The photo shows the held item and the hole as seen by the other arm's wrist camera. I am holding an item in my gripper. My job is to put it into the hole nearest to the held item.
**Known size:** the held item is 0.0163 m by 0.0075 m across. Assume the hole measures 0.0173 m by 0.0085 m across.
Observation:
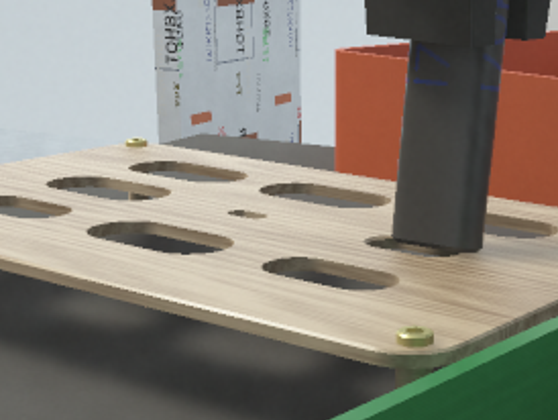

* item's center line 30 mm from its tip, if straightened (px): [440, 62]
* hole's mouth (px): [412, 245]
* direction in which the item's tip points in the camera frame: [-0.10, 0.97, 0.21]
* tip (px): [436, 246]
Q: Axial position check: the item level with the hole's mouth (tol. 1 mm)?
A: yes
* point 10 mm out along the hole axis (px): [413, 187]
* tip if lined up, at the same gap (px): [412, 242]
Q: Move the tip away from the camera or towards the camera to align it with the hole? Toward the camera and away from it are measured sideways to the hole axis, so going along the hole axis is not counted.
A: away
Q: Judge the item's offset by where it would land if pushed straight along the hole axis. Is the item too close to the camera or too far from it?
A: Too close
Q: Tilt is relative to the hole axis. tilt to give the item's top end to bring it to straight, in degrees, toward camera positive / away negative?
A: +7.7°
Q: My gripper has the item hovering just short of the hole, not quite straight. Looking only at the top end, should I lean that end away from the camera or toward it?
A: Toward the camera.
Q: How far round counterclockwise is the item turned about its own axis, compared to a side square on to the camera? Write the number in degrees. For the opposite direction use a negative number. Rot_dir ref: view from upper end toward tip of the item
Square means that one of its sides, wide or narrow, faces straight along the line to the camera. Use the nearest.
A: -27.5
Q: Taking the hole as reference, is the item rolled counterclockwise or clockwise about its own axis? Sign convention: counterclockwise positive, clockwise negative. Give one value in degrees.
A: 5.6
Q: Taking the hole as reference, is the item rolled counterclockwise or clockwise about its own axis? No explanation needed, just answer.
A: counterclockwise
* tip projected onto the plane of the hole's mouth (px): [435, 250]
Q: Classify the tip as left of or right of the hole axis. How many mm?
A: right, 3.9 mm
